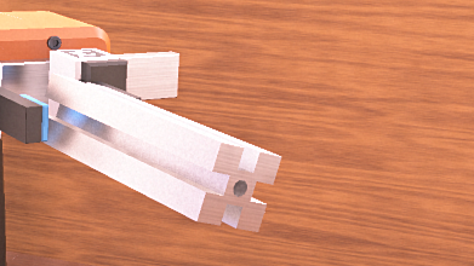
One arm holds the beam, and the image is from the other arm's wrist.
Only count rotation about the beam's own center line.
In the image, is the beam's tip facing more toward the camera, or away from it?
Toward
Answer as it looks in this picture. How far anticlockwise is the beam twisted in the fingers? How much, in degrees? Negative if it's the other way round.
-17
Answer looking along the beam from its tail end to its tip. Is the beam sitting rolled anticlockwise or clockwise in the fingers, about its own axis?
Anticlockwise
